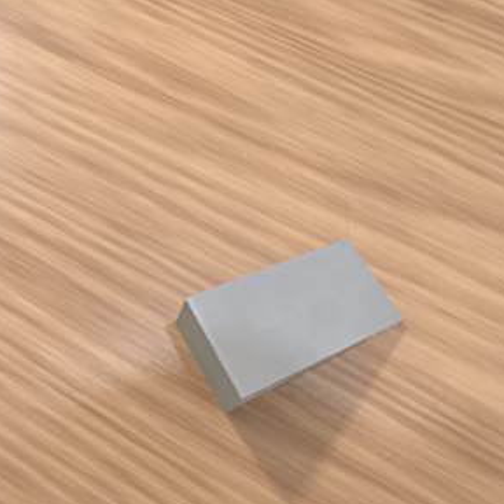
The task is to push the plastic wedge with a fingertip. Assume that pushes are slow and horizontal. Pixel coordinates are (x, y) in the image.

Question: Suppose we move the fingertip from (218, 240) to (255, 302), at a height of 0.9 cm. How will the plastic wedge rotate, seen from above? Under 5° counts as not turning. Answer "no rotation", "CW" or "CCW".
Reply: no rotation
